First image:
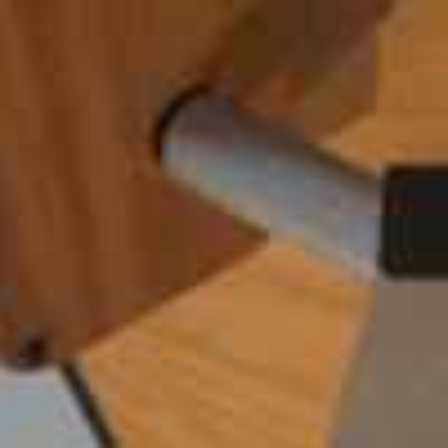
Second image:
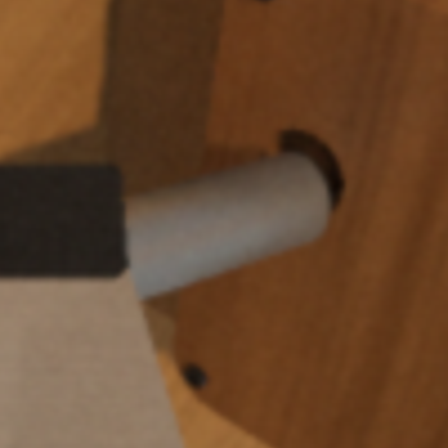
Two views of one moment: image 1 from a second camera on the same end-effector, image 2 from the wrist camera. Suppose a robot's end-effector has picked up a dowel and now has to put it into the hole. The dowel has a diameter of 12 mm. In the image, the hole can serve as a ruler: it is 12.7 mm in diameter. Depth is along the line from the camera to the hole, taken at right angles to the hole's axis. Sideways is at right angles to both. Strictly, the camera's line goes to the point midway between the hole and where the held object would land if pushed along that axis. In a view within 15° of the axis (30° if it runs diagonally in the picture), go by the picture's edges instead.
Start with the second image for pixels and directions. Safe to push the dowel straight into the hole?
Not yet. Tilt the dowel's rear end 15.7 degrees toward the bottom of the picture and 6.9 degrees to the near side, pivoting on its tip. Move the dowel 0.002 m toward the top of the picture. Then guide it straight in.
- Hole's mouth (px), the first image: [192, 127]
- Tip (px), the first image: [185, 131]
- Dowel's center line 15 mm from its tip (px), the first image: [283, 183]
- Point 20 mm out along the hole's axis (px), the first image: [289, 217]
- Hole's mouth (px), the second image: [302, 173]
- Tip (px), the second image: [306, 193]
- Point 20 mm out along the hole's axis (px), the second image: [211, 242]
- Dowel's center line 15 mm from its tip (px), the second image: [214, 223]
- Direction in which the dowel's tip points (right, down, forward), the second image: [0.86, -0.14, 0.48]
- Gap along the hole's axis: 0.001 m
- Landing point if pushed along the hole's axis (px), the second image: [312, 189]
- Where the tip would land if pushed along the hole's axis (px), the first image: [178, 124]

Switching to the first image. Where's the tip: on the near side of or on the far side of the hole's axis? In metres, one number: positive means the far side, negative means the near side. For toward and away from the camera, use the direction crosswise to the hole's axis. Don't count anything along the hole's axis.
-0.002
